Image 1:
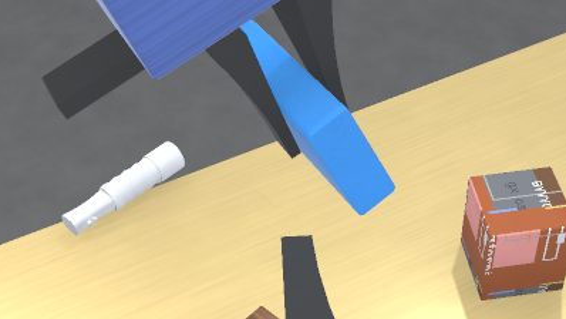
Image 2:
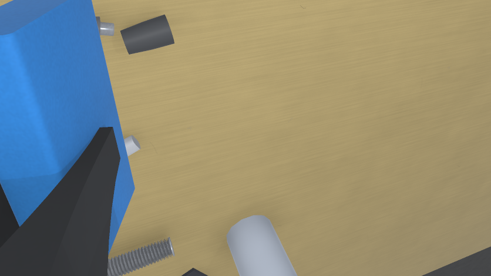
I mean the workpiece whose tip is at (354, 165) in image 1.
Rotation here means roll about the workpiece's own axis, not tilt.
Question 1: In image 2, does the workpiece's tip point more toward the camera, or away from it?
Away
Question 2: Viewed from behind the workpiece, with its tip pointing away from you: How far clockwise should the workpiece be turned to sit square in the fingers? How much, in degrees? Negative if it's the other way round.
-4.7
